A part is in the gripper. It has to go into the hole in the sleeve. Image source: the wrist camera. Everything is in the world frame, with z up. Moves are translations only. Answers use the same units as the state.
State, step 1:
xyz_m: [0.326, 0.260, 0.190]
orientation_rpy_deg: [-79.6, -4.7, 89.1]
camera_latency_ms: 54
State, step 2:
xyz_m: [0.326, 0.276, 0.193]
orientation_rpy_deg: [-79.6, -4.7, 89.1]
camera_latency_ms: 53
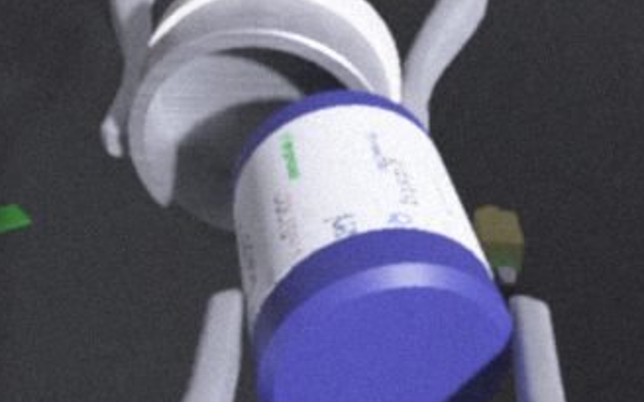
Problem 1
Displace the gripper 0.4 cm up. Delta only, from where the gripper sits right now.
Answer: [0.000, 0.000, 0.004]
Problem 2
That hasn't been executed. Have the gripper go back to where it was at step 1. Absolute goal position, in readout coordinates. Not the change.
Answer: [0.326, 0.260, 0.190]
